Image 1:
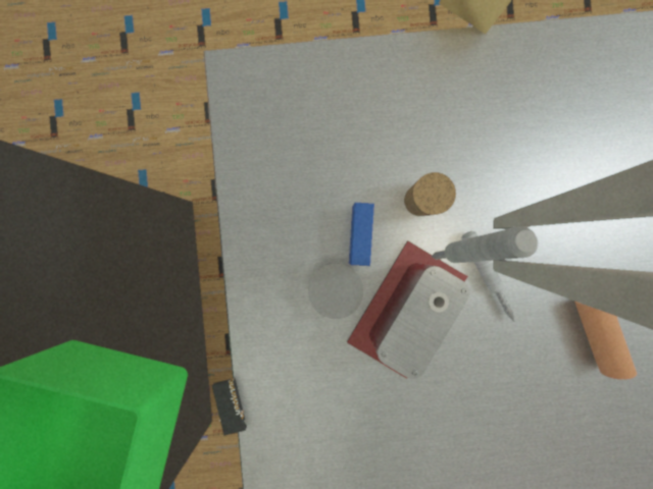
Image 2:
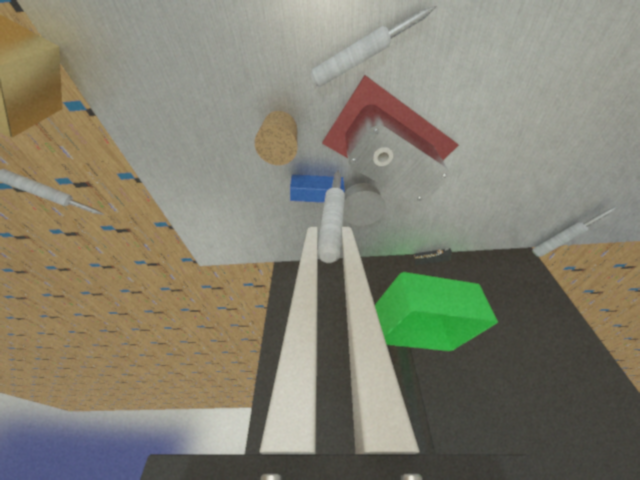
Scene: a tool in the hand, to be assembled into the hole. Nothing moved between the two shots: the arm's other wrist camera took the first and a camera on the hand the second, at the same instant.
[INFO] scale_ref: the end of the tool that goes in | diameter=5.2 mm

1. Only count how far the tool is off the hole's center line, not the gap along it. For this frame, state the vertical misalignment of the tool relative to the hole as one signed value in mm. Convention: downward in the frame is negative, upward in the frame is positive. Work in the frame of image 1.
+28.2 mm

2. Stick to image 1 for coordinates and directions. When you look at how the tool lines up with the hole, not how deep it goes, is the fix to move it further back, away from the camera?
Yes

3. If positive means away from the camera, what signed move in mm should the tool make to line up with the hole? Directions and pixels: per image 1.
+16.6 mm

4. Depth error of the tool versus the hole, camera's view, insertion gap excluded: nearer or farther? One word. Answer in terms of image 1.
nearer

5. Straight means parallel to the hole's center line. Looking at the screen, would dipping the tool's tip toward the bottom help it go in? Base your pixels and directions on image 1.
No
